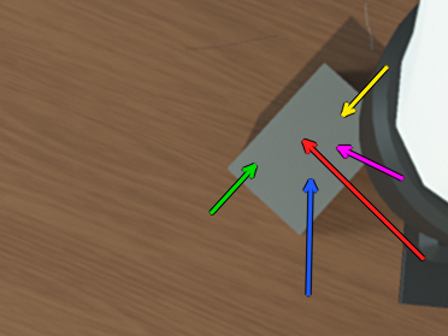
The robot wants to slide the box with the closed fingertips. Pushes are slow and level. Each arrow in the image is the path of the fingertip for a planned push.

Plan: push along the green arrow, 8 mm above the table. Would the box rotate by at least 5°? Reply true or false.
true
